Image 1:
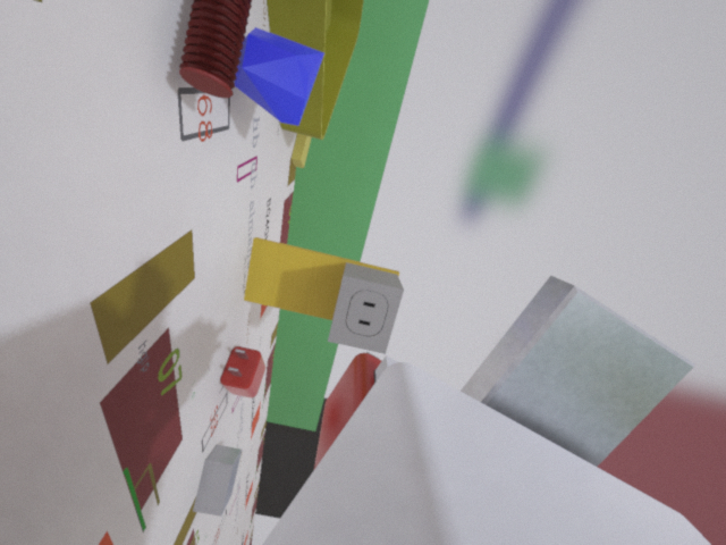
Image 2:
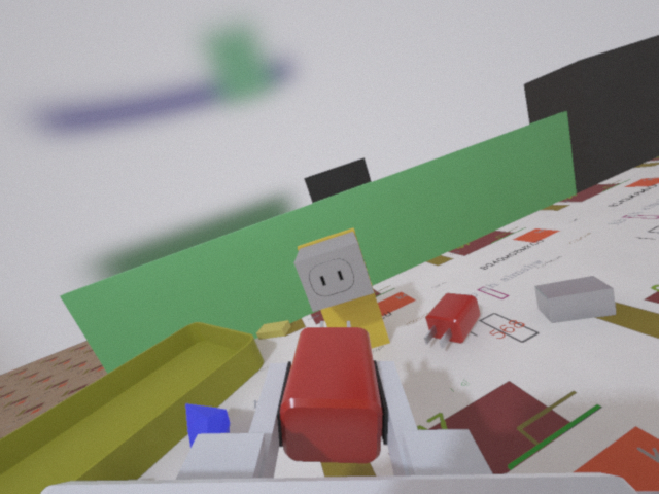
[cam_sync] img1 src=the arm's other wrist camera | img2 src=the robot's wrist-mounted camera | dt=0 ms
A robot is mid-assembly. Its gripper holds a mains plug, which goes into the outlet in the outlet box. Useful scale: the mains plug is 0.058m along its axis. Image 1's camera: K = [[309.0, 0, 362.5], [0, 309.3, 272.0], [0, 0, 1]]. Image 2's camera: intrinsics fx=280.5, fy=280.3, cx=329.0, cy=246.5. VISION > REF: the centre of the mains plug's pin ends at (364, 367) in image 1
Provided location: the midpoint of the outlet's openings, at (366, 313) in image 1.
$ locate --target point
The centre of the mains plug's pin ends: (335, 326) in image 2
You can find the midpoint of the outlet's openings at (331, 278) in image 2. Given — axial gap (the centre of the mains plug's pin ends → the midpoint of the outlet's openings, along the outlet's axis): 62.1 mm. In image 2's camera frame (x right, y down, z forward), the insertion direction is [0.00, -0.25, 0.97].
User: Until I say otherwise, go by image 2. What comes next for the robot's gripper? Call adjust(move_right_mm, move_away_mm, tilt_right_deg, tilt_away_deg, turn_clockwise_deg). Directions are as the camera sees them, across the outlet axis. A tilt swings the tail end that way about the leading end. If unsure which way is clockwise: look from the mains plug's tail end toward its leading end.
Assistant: adjust(-1.1, -1.5, 3, -1, -18)
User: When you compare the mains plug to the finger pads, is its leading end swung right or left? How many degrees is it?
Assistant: 3° right
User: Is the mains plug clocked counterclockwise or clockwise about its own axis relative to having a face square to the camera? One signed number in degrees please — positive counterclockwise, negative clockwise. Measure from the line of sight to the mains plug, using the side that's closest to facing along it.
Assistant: 3
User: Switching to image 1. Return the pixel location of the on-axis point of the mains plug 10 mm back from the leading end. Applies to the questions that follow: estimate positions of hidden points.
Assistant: (365, 379)
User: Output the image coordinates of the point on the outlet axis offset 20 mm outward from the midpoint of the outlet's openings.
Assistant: (367, 326)
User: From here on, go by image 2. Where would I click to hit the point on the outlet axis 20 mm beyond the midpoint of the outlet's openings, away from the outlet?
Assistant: (332, 289)
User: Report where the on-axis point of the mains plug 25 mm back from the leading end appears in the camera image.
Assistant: (334, 360)
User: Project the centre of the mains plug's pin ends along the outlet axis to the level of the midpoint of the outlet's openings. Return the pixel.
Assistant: (333, 280)
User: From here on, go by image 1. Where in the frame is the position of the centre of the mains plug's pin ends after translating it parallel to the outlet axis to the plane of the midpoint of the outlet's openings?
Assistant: (363, 314)
